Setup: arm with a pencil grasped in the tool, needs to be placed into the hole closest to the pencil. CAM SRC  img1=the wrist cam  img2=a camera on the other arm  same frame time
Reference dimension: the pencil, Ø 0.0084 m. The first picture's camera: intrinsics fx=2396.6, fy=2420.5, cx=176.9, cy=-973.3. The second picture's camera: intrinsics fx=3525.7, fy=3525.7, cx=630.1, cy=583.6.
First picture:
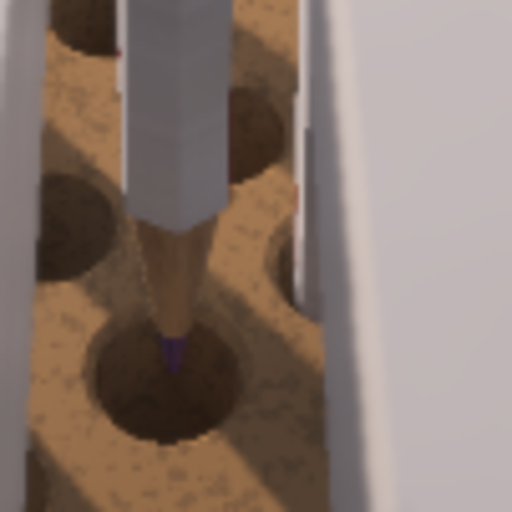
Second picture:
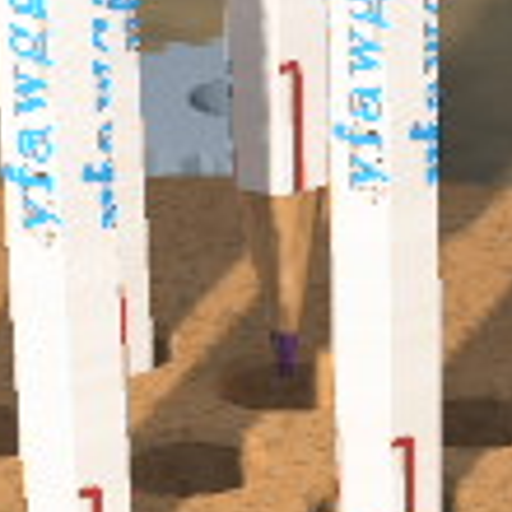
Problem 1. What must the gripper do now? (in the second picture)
It's lined up and straight, so push it straight in.
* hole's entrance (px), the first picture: (167, 369)
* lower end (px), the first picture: (174, 368)
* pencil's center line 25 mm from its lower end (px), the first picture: (174, 90)
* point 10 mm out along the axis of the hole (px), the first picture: (167, 262)
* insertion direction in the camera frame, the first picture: [0.00, 0.94, 0.34]
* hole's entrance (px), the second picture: (288, 380)
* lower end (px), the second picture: (285, 376)
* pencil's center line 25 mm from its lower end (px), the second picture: (276, 73)
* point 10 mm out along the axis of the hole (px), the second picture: (285, 262)
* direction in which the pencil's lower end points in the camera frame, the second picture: [-0.02, 0.89, 0.46]
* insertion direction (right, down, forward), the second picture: [-0.02, 0.89, 0.46]
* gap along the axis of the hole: 0.2 mm
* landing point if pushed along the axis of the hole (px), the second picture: (285, 378)
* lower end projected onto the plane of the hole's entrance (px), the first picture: (174, 369)
